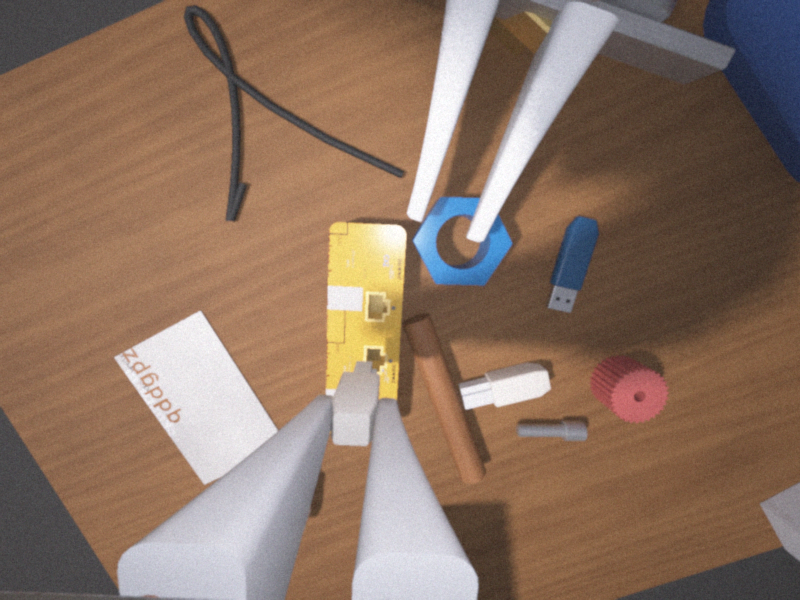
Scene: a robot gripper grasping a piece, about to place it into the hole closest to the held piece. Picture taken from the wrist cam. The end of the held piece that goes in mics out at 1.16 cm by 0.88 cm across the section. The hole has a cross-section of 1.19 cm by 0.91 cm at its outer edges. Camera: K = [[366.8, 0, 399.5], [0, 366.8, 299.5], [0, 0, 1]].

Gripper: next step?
Shift the piece 2.8 mm right and 1.4 mm away from the camera. Then slide it straight in.
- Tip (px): (364, 374)
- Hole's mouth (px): (373, 360)
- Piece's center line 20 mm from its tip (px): (359, 394)
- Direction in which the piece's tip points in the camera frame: [-0.01, -0.19, 0.98]
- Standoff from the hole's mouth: 22.0 mm
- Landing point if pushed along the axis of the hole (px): (368, 356)
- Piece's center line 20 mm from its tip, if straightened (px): (359, 394)
